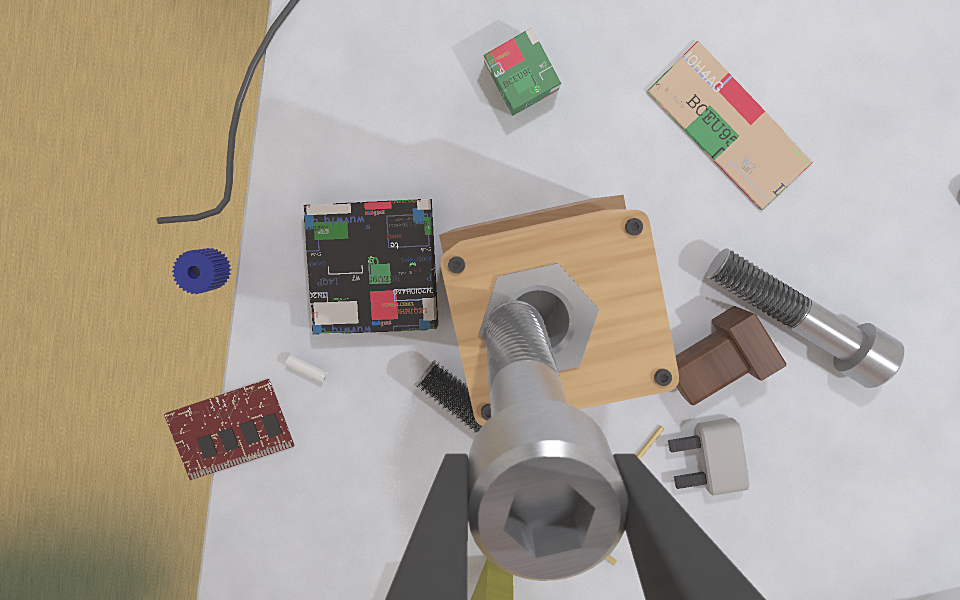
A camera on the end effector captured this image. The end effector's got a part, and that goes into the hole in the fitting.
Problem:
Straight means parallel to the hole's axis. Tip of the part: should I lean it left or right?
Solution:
Right.

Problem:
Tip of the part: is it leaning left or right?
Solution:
Left.

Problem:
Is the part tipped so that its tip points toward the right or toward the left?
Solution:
Its tip points toward the left.

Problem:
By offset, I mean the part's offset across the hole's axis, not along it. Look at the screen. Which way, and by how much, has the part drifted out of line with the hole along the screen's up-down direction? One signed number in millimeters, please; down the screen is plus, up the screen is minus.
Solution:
+1.3 mm

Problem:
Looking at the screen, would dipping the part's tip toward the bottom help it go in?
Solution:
Yes

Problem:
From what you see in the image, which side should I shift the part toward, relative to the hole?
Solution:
The right
